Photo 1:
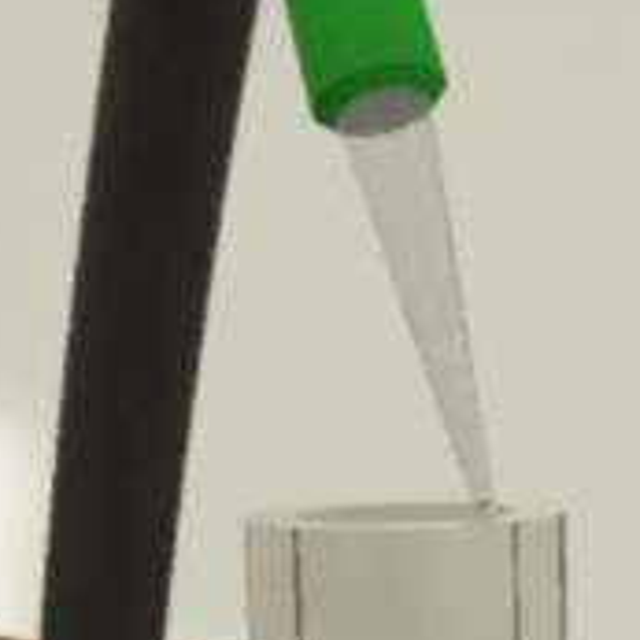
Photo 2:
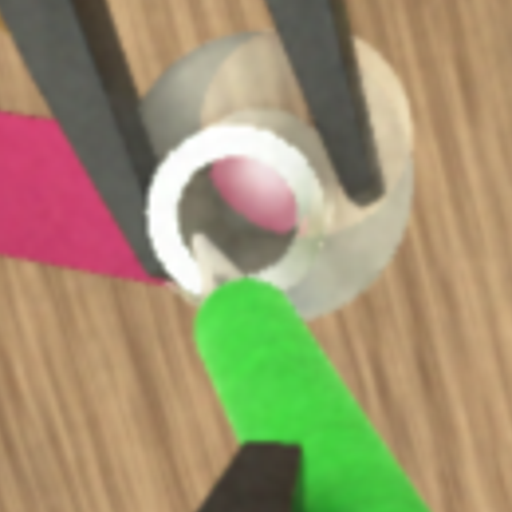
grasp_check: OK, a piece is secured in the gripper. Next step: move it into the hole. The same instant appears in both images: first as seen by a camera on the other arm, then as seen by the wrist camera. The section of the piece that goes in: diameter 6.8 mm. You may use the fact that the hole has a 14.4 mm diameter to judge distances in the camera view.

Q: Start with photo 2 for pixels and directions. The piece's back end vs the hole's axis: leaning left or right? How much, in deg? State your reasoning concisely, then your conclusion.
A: Tip at [198, 239]
50 mm back along its center line: [289, 409]
If it were straight, that would be at [111, 338]
The difference has a component of 171.8 px right
At about 11.97 px/mm, that's 171.8 / 11.97 = 14.4 mm
Its back end leans asin(14.4 / 50) = 17° that way, so its tip points left
Final answer: 17° right

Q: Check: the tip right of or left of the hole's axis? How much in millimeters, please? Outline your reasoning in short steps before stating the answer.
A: Tip at [198, 239], hole at [236, 216]
Gap along the axis ≈ 0.4 mm
Pushed straight in, it lands at [198, 239]
Its miss has a component of 38.0 px left
Scale that way ≈ 8.5 px/mm
Offset = 38.0 / 8.5 = 4.5 mm
Final answer: 4.5 mm left

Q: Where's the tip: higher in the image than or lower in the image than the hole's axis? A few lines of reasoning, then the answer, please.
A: Tip at [198, 239], hole at [236, 216]
Gap along the axis ≈ 0.4 mm
Pushed straight in, it lands at [198, 239]
Its miss has a component of 22.7 px down in the image
Scale that way ≈ 8.55 px/mm
Offset = 22.7 / 8.55 = 2.7 mm
Final answer: lower

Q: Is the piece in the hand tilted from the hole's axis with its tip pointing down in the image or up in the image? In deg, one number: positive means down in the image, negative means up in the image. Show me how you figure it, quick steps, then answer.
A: Tip at [198, 239]
50 mm back along its center line: [289, 409]
If it were straight, that would be at [111, 338]
The difference has a component of 75.9 px down in the image
At about 11.76 px/mm, that's 75.9 / 11.76 = 6.5 mm
Its back end leans asin(6.5 / 50) = 7° that way, so its tip points up in the image
Final answer: -7
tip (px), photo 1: [484, 503]
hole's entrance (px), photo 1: [404, 512]
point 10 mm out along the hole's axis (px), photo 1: [400, 356]
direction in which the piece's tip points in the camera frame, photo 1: [0.24, 0.95, -0.20]
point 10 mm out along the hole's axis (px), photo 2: [225, 230]
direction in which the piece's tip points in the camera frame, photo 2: [-0.31, -0.17, 0.93]
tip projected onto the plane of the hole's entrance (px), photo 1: [484, 509]

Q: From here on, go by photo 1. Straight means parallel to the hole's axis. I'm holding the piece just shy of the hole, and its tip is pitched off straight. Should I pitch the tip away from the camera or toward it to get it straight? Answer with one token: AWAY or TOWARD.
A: AWAY
